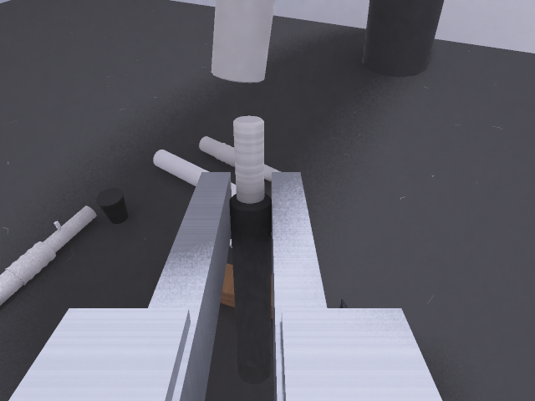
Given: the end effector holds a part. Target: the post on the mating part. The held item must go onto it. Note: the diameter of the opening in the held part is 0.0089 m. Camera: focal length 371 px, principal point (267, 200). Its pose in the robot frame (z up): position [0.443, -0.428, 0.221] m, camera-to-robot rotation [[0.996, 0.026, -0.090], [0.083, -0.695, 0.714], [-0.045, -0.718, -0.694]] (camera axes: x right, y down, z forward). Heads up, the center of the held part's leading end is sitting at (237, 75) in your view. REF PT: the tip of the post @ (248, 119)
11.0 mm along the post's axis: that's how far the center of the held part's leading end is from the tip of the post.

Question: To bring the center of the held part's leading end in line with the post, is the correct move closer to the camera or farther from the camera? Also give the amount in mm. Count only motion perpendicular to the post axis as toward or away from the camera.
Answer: closer, 1.3 mm
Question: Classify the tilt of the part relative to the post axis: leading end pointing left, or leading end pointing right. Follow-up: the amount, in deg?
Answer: left, 7.9°
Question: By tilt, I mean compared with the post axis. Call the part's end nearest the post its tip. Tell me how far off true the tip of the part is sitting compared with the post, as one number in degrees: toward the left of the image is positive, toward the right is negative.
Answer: 7.9°
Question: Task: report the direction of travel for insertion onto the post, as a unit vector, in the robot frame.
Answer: [-0.02, -0.29, -0.96]
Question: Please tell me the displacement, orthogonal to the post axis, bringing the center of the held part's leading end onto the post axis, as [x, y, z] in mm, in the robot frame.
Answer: [2.6, -0.9, 0.2]
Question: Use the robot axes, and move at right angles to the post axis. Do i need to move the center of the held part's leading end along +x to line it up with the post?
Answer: yes
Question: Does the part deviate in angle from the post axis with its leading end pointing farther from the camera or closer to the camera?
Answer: farther
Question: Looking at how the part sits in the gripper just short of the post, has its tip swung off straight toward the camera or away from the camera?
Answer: Its tip has swung 3.4° away from the camera.
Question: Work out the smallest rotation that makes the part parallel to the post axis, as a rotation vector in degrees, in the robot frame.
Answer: [-2, -8, 2]
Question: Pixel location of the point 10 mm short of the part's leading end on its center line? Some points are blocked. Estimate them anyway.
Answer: (242, 34)
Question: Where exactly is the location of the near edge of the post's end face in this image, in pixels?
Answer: (248, 122)
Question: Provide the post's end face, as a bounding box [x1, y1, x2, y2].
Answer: [235, 115, 261, 122]
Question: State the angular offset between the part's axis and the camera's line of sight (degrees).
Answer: 77.7°
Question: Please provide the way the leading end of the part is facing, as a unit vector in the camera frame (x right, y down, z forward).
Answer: [-0.14, 0.85, 0.50]
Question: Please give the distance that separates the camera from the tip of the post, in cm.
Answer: 10.2 cm
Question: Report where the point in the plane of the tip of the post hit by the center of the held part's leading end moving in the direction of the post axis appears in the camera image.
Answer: (239, 118)
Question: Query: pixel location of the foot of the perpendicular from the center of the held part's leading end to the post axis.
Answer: (247, 76)
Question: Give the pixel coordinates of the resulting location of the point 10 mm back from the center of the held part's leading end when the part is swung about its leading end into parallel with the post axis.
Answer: (236, 33)
